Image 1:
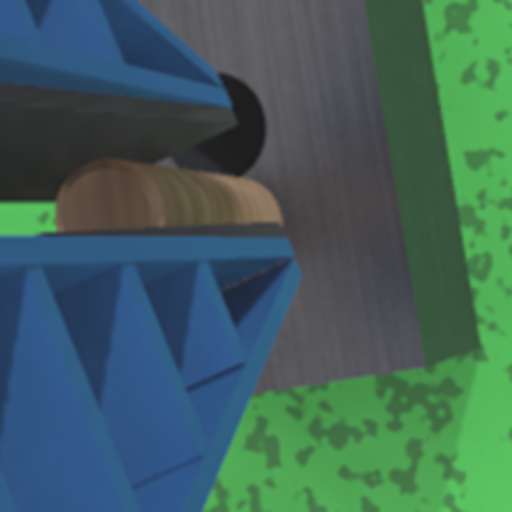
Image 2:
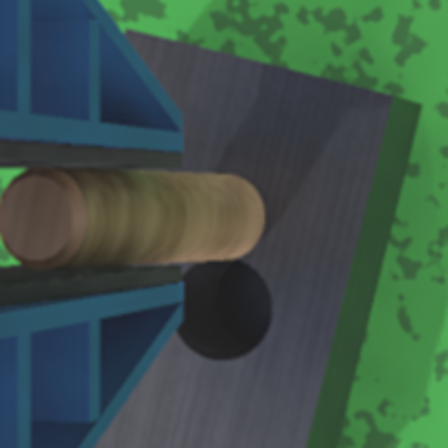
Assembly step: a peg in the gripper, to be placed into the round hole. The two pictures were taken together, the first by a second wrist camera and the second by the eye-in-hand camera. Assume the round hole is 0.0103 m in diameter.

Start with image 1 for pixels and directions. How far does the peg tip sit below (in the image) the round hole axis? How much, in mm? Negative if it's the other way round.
9
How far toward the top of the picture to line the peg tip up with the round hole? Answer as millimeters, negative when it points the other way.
9
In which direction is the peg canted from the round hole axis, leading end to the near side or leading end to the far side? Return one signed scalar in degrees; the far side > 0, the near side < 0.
9
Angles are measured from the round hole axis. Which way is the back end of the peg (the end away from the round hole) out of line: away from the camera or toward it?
Toward it
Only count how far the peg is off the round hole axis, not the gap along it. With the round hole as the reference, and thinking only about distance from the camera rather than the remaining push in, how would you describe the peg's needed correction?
Further from the camera
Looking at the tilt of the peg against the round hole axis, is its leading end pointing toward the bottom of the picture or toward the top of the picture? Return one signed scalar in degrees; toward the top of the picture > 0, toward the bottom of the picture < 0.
-3
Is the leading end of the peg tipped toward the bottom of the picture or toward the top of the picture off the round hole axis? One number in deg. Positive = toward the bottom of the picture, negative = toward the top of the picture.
3
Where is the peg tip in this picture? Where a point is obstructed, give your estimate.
[239, 224]
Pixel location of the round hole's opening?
[214, 128]
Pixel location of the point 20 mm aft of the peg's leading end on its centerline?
[164, 218]
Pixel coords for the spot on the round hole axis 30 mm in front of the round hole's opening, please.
[27, 124]
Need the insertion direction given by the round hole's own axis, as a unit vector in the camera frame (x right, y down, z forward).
[0.23, -0.02, 0.97]
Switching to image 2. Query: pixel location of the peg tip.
[229, 216]
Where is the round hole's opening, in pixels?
[221, 308]
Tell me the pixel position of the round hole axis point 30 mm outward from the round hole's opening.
[106, 334]
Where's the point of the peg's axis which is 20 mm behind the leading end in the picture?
[121, 217]
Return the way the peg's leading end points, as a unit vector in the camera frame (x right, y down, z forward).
[0.29, 0.01, 0.96]
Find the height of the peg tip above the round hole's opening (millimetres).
1 mm
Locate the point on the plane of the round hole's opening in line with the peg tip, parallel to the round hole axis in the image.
[232, 216]
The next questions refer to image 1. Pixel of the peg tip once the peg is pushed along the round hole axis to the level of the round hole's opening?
[243, 223]
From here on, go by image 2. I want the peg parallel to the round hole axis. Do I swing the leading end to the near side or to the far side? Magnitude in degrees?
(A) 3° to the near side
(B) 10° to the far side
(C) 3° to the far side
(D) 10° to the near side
B
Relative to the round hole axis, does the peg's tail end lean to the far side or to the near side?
Far side
